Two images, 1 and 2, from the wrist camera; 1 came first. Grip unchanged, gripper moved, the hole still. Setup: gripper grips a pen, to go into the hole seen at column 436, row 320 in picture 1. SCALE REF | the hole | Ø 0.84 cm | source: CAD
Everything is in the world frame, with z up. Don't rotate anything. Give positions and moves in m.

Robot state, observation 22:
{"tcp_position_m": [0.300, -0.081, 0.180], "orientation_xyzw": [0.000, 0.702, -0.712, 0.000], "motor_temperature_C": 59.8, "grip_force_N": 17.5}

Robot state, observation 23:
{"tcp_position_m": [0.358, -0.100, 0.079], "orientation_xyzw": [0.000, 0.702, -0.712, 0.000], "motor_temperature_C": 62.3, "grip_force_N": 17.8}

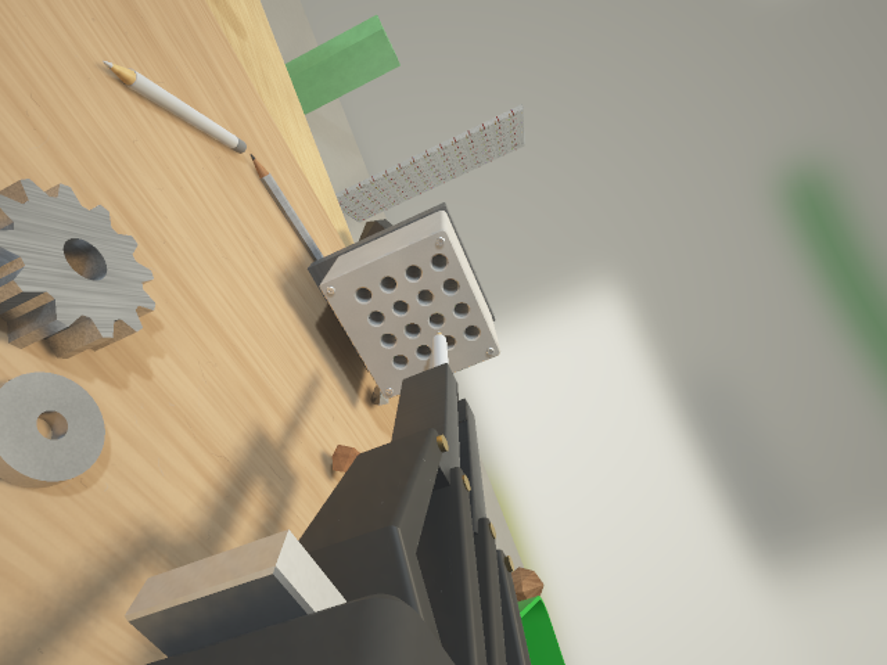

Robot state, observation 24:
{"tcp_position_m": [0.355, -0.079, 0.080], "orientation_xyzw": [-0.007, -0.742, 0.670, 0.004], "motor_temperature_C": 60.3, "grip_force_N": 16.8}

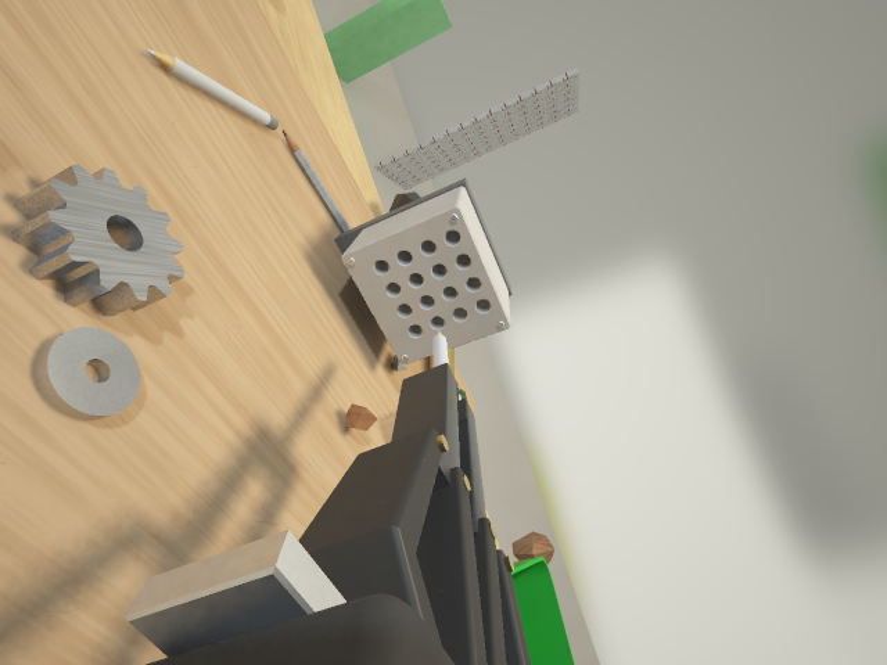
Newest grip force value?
16.8 N

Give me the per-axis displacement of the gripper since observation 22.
[0.055, 0.002, -0.100]

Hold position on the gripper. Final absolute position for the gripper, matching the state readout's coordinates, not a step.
[0.355, -0.079, 0.080]
